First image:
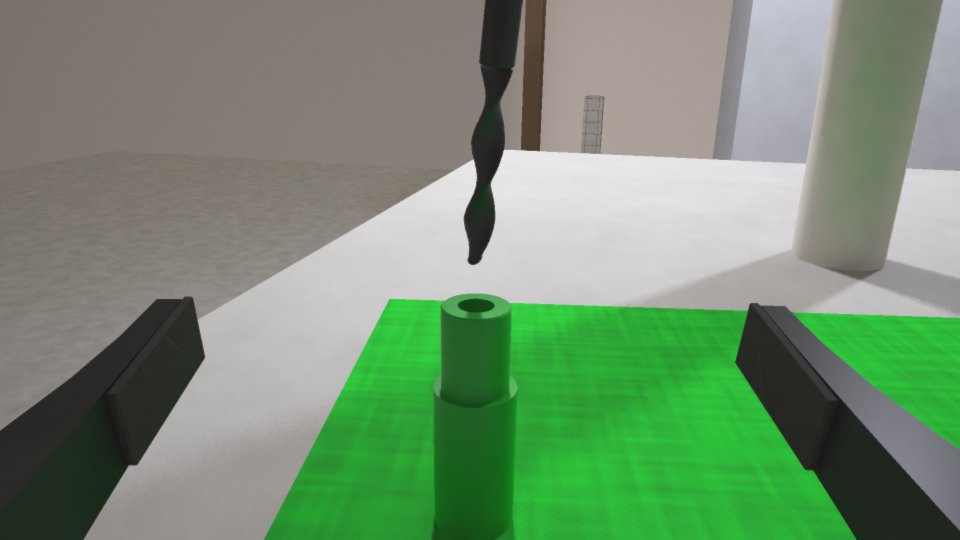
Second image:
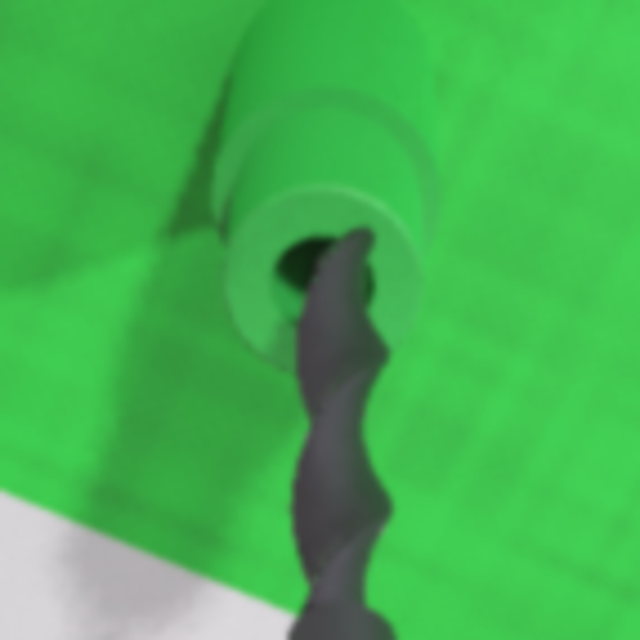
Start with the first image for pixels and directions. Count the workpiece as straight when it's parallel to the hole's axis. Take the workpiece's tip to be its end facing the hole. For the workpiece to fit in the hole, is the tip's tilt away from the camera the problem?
Yes
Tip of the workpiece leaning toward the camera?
No
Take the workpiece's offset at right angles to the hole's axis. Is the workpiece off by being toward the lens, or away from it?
Away from the lens, 6.2 mm.
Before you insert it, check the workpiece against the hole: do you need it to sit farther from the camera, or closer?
Closer
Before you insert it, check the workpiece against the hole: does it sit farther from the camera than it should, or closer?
Farther
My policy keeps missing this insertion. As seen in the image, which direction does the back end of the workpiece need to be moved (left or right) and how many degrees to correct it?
Left, 5.1 degrees
